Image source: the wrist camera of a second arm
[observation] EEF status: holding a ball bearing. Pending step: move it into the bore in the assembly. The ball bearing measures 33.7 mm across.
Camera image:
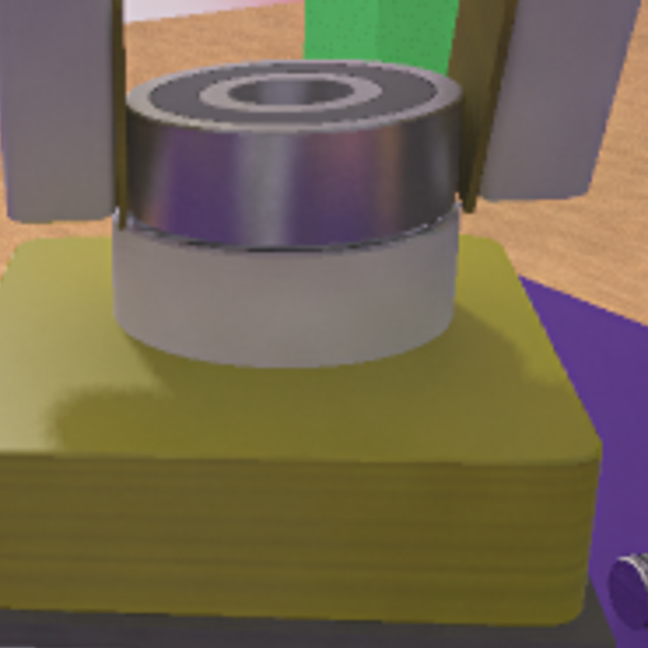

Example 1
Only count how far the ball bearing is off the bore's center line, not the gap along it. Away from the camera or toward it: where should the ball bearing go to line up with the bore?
Away from it
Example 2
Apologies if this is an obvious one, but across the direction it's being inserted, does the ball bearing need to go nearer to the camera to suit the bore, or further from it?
further
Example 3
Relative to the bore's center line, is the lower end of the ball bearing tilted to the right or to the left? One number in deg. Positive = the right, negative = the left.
1
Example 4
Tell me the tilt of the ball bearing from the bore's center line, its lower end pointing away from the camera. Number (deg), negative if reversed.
1
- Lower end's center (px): x=288, y=196
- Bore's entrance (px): x=282, y=201
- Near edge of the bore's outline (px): x=281, y=249
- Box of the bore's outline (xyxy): [123, 162, 448, 249]
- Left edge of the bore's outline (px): x=123, y=202
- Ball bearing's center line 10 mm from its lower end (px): x=290, y=100
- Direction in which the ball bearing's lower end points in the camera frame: [0.06, 0.90, 0.42]
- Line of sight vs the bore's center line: 74°
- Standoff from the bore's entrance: 1.9 mm
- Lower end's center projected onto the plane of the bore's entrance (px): x=287, y=214
